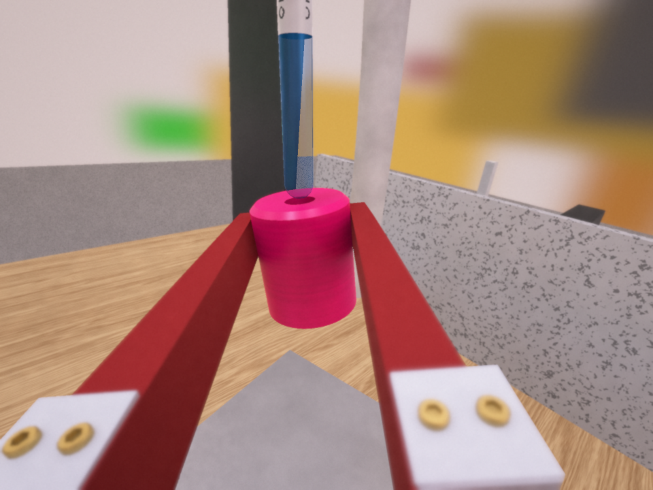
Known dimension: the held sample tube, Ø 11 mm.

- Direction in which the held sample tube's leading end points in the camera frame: [-0.01, 0.92, 0.40]
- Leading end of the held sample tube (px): (299, 197)
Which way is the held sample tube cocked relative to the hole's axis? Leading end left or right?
Left
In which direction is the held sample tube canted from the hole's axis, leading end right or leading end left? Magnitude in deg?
6° left
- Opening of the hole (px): (299, 200)
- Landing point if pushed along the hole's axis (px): (299, 202)
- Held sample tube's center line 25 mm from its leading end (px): (297, 129)
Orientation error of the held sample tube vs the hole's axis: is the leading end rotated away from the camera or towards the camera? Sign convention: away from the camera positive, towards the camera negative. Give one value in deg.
1
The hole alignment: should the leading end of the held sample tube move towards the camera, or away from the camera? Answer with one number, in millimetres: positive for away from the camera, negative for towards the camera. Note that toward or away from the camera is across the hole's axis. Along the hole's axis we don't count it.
3.5
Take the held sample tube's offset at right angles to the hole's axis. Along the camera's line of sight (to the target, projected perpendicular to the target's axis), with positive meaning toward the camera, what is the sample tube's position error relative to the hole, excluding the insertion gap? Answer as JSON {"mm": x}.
{"mm": 3.5}
